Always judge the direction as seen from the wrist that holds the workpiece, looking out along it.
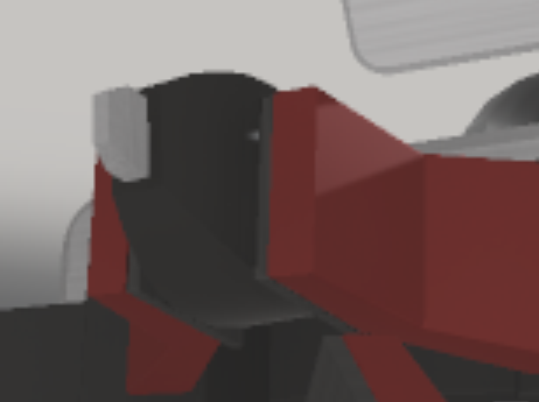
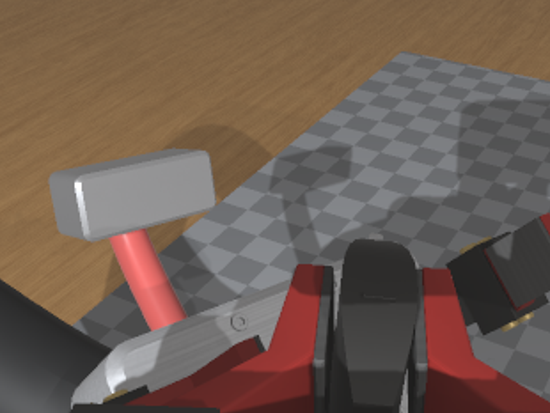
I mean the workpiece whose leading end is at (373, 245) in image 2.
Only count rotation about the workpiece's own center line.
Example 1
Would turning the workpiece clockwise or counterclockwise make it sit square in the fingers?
counterclockwise
